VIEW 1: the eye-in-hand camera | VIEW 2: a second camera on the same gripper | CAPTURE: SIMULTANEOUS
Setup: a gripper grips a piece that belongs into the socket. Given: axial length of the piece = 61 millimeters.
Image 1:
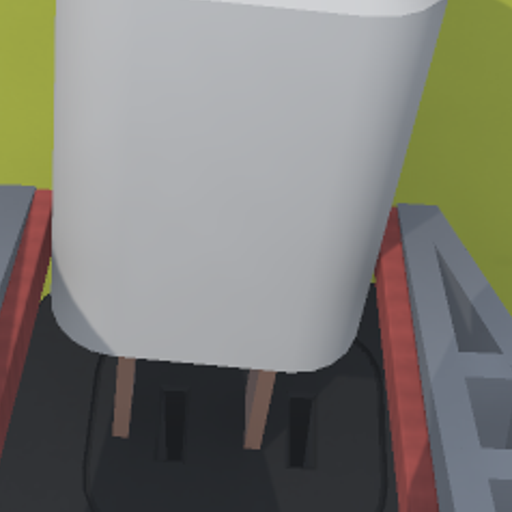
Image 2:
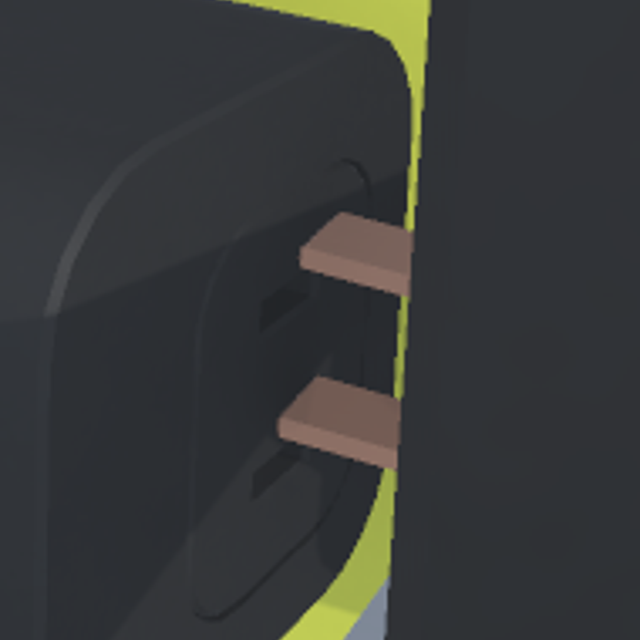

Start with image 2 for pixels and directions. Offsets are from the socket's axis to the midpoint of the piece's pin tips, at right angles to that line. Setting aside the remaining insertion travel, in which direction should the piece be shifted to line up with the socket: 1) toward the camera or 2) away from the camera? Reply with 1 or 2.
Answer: 2
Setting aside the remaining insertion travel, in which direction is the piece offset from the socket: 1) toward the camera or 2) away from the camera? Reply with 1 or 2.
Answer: 1
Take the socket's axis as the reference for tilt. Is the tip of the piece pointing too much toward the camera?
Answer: Yes
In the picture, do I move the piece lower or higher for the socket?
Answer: Move it lower in the picture.
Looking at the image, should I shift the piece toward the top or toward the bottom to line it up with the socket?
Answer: Shift it toward the bottom of the image.
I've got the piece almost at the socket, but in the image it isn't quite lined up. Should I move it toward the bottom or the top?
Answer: bottom
